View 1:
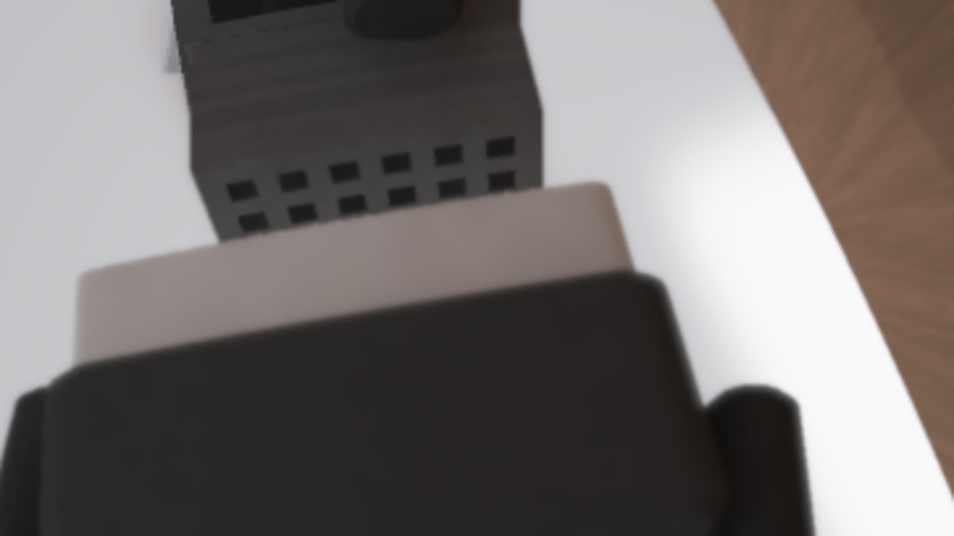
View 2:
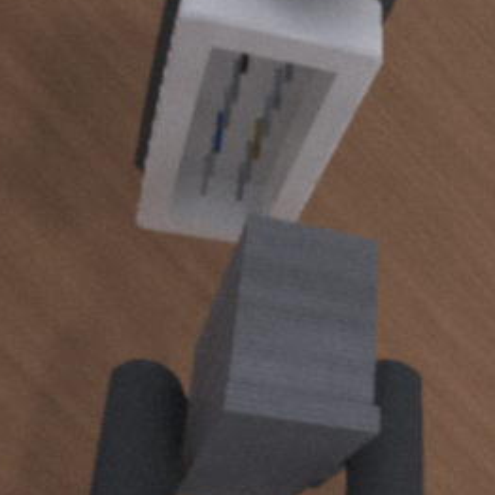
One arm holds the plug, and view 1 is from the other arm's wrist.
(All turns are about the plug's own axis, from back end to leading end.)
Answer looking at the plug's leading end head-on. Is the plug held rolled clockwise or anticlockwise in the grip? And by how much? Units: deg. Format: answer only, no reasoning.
21 degrees anticlockwise
